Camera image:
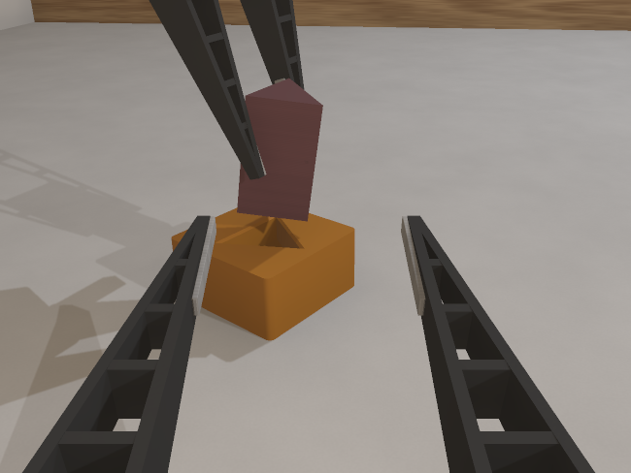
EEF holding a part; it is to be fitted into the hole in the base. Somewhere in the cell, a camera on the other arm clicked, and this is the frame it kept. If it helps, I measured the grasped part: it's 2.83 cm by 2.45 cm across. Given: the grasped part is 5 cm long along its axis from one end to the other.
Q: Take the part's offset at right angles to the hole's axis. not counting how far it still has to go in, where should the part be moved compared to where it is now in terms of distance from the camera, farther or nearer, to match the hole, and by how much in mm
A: nearer, 7 mm

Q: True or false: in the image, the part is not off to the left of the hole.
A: True

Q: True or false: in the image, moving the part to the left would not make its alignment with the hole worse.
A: True

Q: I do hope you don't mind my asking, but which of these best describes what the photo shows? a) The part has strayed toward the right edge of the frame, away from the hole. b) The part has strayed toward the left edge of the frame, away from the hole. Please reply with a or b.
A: a

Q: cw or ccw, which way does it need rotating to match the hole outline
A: cw

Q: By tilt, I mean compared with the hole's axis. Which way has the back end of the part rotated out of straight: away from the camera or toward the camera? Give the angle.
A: Toward the camera, 7°

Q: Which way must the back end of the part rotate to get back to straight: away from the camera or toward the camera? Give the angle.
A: Away from the camera, 7°

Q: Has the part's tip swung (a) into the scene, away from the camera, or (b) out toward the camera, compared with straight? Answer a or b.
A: a

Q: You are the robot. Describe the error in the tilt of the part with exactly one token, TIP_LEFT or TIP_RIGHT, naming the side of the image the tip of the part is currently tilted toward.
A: TIP_LEFT

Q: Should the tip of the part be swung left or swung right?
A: It should be swung right.
